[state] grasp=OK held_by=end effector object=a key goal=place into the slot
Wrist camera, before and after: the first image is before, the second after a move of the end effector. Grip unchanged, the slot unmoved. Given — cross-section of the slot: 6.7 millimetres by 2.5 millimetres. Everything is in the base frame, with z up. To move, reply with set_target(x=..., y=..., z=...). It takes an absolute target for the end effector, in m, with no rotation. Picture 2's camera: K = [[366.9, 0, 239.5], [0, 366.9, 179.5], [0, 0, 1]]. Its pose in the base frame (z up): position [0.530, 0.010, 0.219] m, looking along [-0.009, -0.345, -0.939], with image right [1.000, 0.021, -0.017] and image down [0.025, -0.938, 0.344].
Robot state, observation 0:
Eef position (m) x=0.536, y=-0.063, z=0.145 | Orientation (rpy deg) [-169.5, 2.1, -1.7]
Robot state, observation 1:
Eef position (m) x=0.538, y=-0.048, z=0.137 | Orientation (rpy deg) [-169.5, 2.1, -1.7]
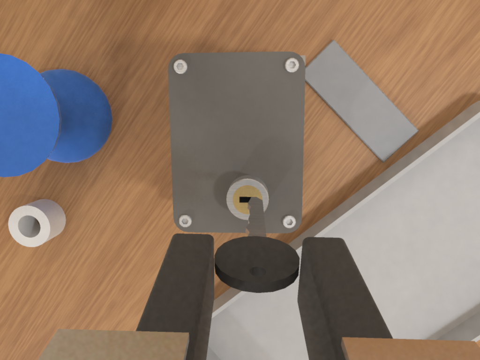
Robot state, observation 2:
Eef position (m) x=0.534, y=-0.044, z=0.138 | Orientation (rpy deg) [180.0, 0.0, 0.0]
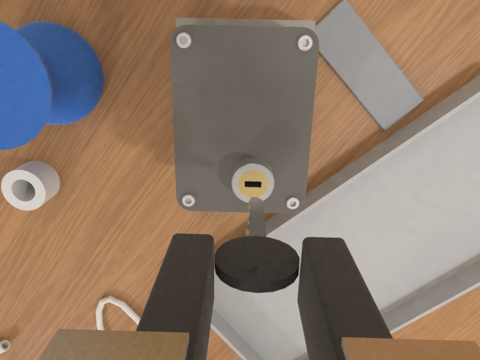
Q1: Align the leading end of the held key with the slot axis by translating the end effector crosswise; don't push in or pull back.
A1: set_target(x=0.534, y=-0.044, z=0.138)
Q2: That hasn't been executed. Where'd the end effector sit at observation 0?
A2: x=0.536, y=-0.063, z=0.145
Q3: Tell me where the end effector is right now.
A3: x=0.534, y=-0.044, z=0.138
